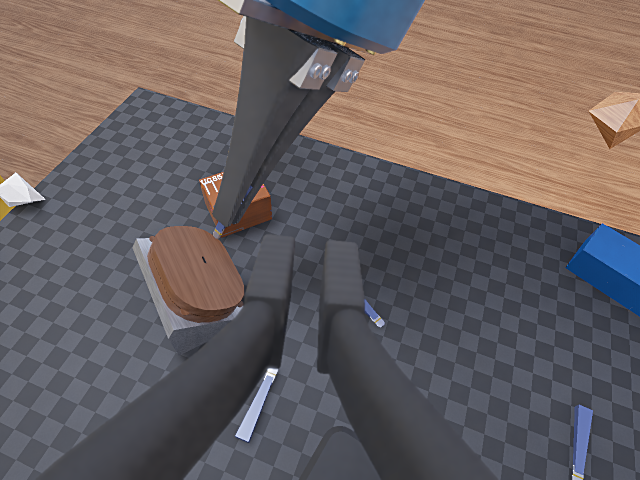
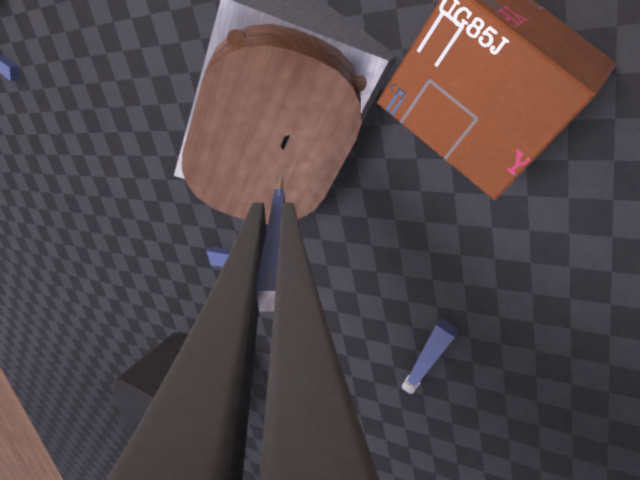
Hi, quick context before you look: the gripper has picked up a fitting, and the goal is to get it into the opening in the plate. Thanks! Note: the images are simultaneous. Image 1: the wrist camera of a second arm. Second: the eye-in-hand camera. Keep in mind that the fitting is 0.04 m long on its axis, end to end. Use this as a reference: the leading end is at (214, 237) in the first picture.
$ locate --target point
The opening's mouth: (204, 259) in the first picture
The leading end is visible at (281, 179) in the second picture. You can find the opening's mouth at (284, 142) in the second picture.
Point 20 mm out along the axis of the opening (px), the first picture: (217, 236)
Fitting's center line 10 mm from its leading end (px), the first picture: (221, 224)
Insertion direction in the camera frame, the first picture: [-0.51, 0.70, 0.51]
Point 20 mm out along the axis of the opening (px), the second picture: (279, 188)
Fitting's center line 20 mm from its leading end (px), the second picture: (275, 233)
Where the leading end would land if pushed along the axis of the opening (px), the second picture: (286, 138)
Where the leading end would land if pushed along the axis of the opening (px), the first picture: (203, 258)
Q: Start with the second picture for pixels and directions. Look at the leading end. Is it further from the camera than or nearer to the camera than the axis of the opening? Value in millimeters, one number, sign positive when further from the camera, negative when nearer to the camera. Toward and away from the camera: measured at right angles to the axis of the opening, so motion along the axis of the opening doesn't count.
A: -1.5
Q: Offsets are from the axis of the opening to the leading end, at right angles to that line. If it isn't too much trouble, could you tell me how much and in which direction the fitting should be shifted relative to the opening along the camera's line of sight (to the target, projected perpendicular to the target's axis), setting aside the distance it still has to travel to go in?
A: 1.5 mm away from the camera
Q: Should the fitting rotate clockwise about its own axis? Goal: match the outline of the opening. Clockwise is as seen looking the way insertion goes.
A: Yes
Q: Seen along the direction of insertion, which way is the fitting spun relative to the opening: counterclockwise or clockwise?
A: It's spun counterclockwise.
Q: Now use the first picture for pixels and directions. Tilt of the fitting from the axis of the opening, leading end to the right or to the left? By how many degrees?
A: 0°
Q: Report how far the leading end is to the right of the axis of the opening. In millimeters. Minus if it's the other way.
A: -0.9
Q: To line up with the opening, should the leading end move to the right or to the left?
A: Right
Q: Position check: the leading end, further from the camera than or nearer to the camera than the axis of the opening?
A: Further
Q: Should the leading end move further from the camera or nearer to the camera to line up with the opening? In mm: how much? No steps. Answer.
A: 1.2 mm nearer
